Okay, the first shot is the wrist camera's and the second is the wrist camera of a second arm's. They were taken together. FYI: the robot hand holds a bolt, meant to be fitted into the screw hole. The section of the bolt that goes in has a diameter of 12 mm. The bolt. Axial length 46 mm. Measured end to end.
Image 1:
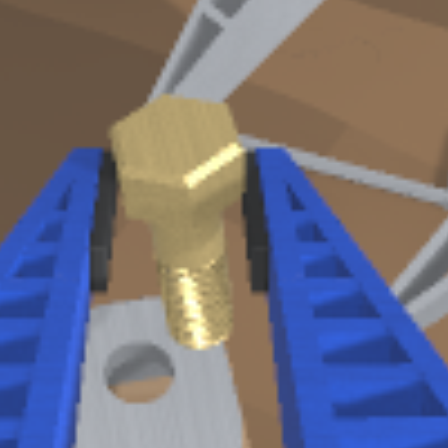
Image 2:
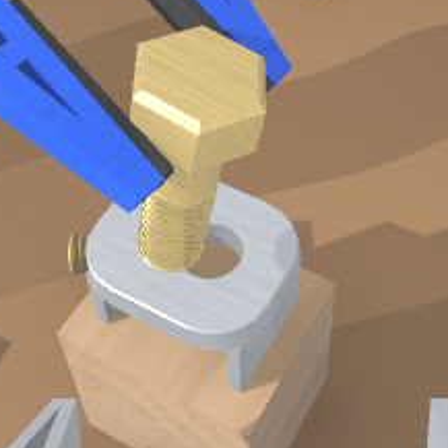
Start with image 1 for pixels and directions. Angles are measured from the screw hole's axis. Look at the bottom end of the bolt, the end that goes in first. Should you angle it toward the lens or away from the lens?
away

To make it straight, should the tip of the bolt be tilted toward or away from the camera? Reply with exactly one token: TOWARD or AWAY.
AWAY

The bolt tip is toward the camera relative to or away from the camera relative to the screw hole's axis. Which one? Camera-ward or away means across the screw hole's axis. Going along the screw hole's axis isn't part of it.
away

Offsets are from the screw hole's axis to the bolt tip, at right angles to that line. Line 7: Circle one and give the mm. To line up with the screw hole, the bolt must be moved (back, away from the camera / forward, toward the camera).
Forward, toward the camera, 1 mm

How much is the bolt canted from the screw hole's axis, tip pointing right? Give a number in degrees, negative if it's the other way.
+6

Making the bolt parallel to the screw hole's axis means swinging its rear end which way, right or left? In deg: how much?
6 degrees right

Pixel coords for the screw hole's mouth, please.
(138, 372)

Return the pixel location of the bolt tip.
(200, 324)

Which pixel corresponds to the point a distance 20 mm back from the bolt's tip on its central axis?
(190, 248)

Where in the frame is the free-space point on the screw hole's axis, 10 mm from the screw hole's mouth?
(137, 346)

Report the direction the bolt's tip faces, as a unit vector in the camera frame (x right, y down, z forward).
[0.10, 0.73, 0.67]

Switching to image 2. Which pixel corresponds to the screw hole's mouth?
(210, 250)

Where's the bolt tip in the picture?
(170, 245)

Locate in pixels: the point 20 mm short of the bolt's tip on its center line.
(182, 179)

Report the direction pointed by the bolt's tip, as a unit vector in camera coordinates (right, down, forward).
[-0.17, 0.65, 0.74]

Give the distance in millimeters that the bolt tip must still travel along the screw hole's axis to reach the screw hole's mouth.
16 mm

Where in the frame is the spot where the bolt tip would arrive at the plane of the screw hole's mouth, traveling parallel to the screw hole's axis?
(176, 292)

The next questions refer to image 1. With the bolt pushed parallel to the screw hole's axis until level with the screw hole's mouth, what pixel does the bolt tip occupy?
(199, 365)

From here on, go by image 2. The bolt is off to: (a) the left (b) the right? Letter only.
a

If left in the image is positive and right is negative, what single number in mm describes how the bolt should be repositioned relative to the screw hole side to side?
-7 mm

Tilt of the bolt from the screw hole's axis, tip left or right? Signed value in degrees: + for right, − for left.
-10
